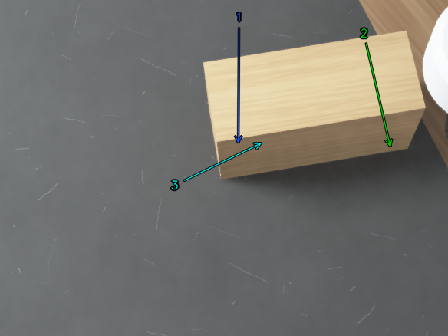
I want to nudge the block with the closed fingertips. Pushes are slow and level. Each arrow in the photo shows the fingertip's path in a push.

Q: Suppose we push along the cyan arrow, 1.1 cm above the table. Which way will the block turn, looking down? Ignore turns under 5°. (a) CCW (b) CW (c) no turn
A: c
